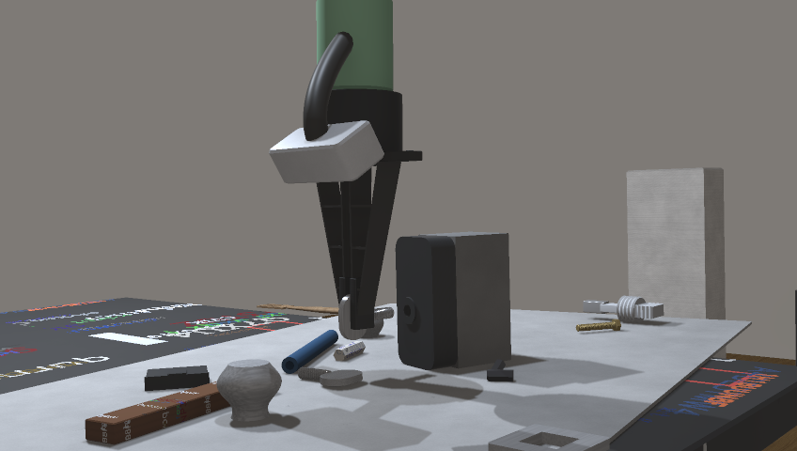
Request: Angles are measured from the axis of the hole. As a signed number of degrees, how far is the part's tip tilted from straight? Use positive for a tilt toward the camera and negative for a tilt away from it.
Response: -9.4°
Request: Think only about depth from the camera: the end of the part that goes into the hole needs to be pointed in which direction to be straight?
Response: Toward the camera
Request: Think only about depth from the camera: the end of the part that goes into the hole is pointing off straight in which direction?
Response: Away from the camera
